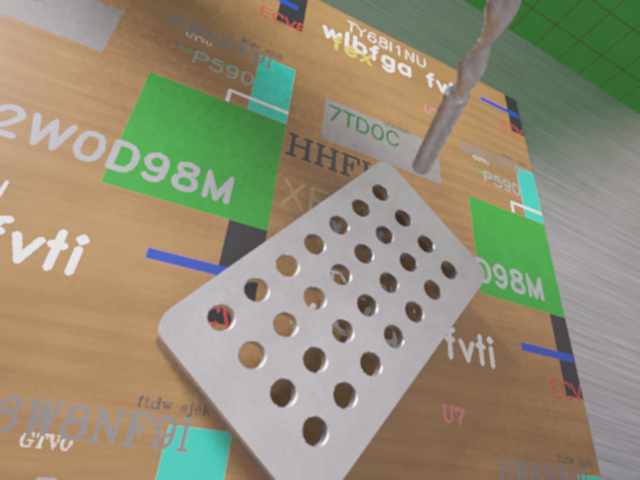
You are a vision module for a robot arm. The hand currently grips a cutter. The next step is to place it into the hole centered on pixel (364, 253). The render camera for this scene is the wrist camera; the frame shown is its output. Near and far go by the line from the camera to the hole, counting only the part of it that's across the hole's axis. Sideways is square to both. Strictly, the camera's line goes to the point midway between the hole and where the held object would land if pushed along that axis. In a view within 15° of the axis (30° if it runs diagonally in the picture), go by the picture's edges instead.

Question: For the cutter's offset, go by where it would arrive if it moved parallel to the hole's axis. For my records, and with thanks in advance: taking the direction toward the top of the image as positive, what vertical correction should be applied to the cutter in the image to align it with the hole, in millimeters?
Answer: -12.4 mm

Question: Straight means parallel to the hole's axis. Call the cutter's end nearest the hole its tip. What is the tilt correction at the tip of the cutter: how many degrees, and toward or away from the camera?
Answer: 17° toward the camera

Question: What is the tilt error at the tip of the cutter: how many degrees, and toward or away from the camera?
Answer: 17° away from the camera

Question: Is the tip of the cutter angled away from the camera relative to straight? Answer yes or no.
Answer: yes

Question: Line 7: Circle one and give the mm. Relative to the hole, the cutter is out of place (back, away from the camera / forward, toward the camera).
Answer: Back, away from the camera, 20.7 mm

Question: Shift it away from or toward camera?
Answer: Toward

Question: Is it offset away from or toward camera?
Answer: Away

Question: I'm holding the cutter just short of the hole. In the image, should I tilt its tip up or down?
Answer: Up
